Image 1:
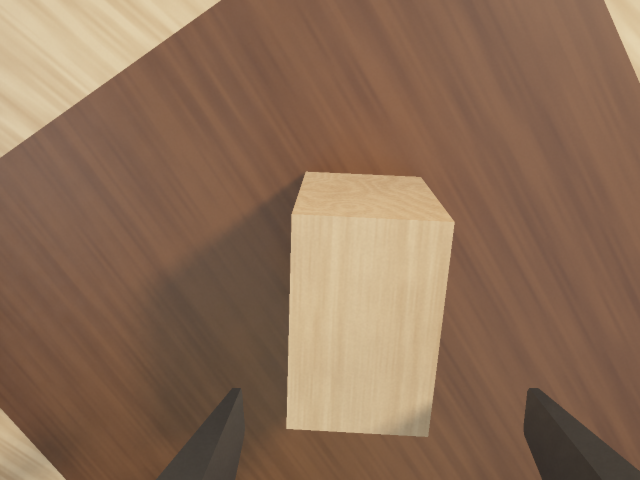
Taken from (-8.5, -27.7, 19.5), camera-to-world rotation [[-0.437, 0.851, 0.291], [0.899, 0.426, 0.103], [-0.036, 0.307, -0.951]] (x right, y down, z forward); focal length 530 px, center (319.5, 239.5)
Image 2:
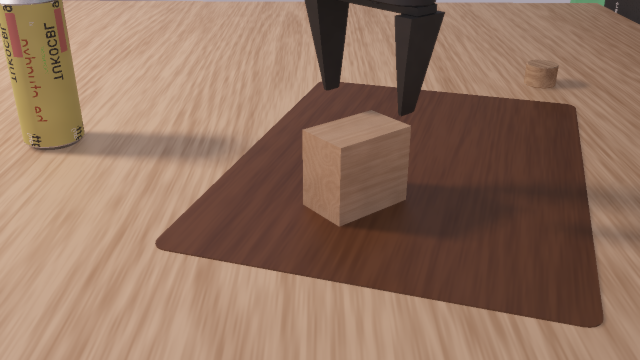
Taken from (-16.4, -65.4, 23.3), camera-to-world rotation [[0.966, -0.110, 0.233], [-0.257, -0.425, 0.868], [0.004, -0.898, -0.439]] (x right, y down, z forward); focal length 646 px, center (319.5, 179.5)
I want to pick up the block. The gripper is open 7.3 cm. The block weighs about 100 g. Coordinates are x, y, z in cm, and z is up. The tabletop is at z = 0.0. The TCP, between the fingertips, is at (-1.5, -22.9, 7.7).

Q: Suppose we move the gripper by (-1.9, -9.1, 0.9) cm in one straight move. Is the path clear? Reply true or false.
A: true

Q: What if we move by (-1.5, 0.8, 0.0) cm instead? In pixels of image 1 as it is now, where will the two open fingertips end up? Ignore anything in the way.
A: (293, 377) and (583, 377)

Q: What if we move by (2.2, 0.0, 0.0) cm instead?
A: (211, 470) and (480, 471)

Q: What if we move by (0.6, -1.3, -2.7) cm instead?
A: (213, 356) and (449, 356)

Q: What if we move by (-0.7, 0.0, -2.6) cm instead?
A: (267, 339) and (509, 338)

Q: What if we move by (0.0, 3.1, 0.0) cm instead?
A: (347, 453) and (625, 455)

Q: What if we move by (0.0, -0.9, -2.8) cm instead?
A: (233, 342) and (469, 341)
